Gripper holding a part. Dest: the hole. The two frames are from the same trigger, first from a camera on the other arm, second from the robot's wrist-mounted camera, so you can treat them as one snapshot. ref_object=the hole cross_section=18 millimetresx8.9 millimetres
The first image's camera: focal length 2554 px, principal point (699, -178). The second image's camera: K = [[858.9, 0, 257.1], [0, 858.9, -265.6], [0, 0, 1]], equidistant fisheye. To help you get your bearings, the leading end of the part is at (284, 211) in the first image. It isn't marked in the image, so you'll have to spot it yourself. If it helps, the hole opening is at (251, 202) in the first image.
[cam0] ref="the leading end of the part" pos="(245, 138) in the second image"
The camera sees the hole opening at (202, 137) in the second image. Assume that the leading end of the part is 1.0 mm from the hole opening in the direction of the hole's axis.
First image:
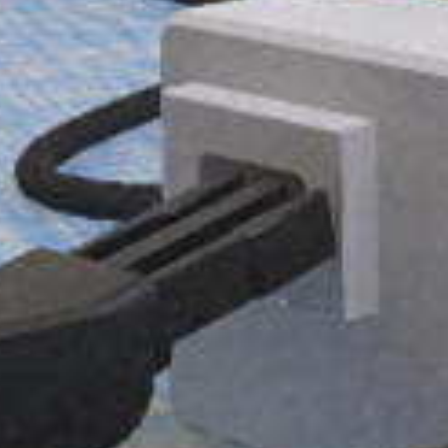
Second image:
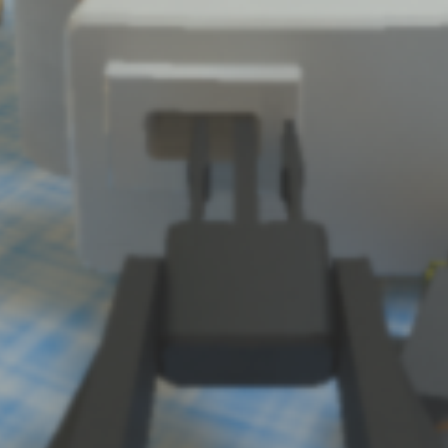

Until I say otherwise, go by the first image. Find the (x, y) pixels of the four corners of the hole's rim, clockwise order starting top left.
(197, 149), (306, 175), (307, 256), (199, 227)
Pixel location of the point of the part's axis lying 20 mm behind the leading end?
(139, 287)
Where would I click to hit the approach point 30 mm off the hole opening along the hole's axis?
(19, 262)
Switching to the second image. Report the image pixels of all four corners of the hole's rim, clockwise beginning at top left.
(144, 109), (261, 112), (260, 162), (145, 159)
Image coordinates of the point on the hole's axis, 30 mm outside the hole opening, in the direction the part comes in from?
(189, 239)
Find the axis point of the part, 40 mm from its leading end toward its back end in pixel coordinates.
(247, 334)
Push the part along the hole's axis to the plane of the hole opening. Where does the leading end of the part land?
(245, 135)
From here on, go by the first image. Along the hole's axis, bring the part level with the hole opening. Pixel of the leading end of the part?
(291, 209)
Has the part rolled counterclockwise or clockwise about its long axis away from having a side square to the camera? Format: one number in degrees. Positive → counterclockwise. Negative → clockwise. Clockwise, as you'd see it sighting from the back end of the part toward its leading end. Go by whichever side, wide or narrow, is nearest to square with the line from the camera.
-27.5
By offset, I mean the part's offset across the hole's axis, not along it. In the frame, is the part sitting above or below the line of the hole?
Below
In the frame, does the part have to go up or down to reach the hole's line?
It has to go up in the frame.
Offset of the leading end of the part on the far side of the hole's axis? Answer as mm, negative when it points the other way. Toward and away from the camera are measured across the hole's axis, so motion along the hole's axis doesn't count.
-6.3
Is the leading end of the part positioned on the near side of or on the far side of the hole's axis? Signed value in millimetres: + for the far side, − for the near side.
-6.3
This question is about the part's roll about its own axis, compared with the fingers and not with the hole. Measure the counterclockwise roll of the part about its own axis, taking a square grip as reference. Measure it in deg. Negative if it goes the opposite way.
-0.1
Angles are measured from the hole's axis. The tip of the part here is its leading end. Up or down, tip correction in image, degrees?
Down 10.6°
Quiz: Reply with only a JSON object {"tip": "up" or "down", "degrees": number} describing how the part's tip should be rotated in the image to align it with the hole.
{"tip": "down", "degrees": 10.6}
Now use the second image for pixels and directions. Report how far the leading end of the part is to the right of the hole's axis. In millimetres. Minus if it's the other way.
6.5
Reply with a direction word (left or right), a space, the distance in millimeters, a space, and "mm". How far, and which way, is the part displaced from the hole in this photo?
right 6.5 mm
